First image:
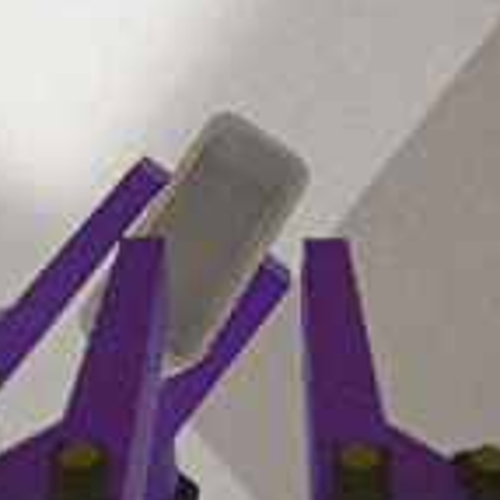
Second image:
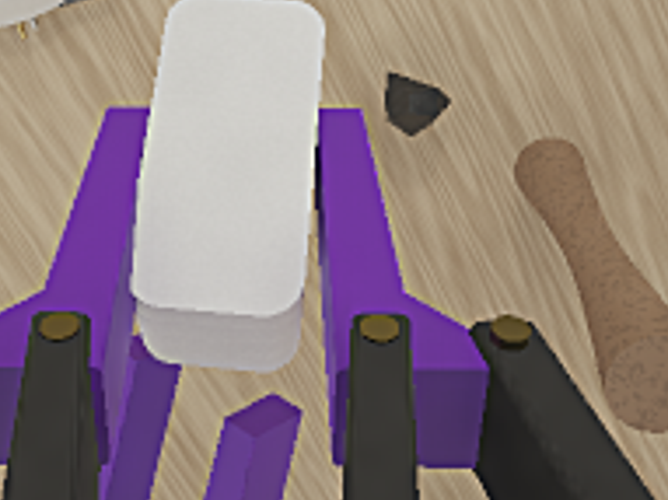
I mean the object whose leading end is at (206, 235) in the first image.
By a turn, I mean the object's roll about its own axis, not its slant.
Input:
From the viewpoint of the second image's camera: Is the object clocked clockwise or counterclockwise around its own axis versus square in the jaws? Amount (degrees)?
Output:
clockwise, 5.1 deg

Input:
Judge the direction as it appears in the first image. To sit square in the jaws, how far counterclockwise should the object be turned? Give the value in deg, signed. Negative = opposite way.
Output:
-5.1

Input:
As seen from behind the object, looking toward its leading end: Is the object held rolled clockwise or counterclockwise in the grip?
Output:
clockwise
